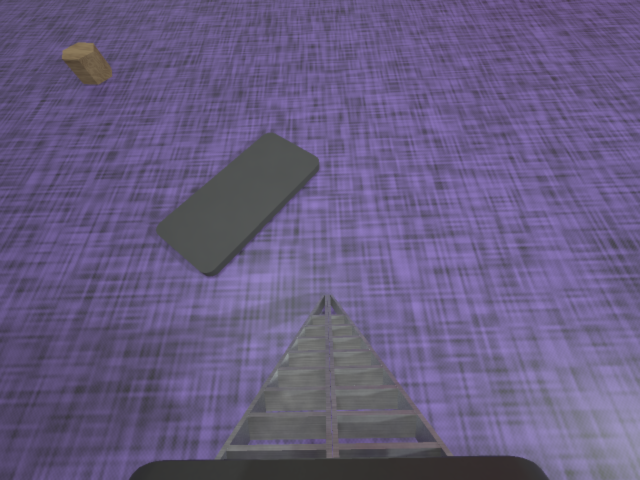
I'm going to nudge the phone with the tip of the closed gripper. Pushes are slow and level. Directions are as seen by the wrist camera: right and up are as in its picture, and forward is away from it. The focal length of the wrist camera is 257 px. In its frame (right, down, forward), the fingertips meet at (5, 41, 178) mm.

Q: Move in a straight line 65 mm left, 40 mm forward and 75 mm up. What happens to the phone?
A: It slides along with almost no turn.
